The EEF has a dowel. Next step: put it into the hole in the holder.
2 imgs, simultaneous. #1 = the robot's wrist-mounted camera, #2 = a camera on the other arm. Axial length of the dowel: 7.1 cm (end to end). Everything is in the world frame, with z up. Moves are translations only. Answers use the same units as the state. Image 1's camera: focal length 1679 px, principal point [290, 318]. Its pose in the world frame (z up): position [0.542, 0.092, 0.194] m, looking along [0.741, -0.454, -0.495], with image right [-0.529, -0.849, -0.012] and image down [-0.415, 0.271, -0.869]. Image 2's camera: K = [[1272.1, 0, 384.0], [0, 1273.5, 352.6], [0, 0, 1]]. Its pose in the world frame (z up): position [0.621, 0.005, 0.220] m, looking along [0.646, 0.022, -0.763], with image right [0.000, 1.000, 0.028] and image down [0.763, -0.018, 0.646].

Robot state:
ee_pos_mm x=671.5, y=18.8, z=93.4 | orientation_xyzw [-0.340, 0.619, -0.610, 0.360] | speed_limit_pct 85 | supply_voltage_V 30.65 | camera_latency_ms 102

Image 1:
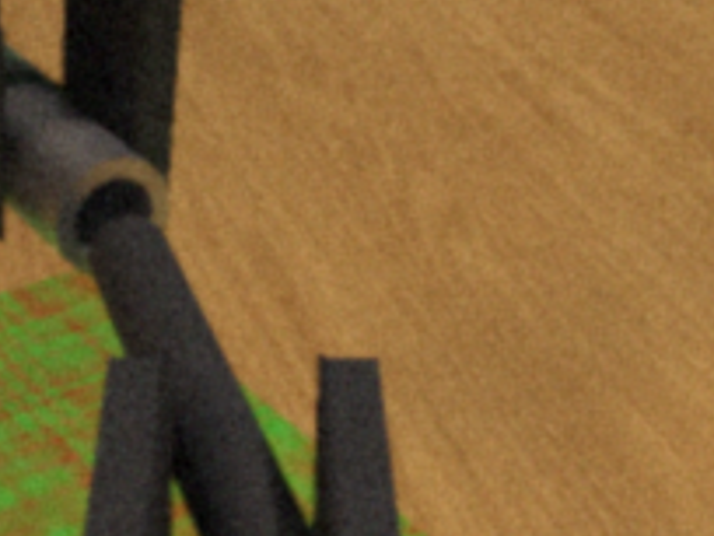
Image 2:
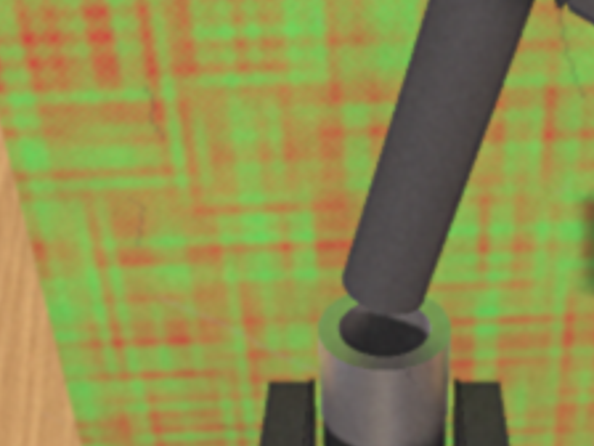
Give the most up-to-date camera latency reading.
102 ms
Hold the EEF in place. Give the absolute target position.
x=671.5, y=18.8, z=93.4
